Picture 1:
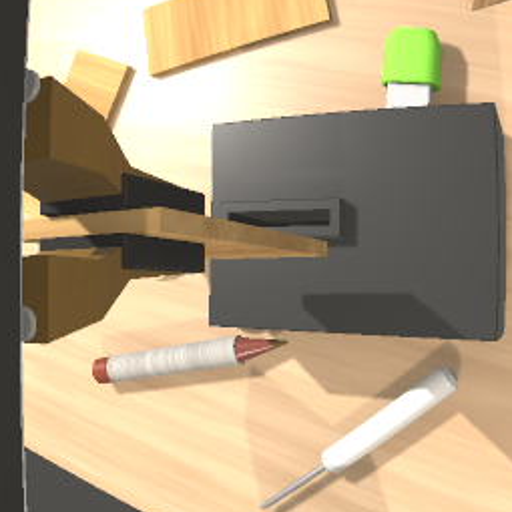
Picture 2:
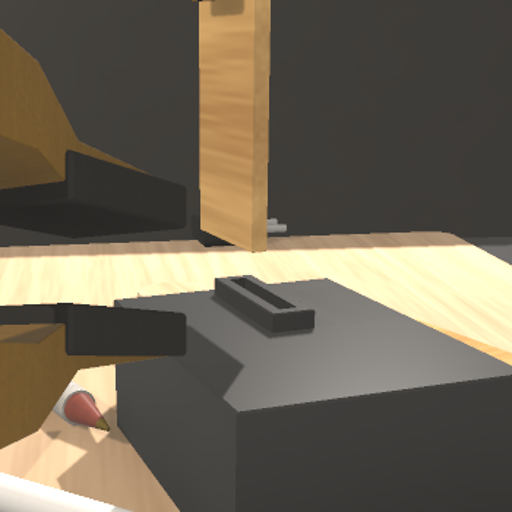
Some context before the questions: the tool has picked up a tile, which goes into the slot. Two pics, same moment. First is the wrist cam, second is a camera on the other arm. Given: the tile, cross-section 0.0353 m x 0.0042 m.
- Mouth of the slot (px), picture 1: (277, 218)
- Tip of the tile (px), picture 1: (271, 250)
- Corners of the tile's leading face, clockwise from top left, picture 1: (219, 245), (327, 241), (327, 256), (219, 259)
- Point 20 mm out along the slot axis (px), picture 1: (251, 211)
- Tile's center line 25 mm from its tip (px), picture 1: (234, 245)
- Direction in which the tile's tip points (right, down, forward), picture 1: [0.55, 0.00, 0.83]
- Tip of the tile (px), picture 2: (231, 239)
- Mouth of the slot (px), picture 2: (261, 292)
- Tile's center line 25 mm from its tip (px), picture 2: (231, 147)
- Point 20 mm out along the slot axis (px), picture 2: (262, 223)
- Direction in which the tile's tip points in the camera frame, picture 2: [0.04, 0.95, 0.32]
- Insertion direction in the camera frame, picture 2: [0.03, 0.95, 0.32]
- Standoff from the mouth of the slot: 17.4 mm
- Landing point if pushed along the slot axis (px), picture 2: (230, 301)
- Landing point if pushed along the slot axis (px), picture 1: (292, 253)
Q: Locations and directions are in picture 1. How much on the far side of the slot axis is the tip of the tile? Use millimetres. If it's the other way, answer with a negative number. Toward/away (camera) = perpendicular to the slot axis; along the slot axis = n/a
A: -7.9
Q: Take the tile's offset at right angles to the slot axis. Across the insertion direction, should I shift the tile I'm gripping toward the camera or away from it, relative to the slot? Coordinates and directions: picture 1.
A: I should shift it away from the camera.
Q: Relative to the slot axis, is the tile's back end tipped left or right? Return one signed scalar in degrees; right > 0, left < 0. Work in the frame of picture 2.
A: 0
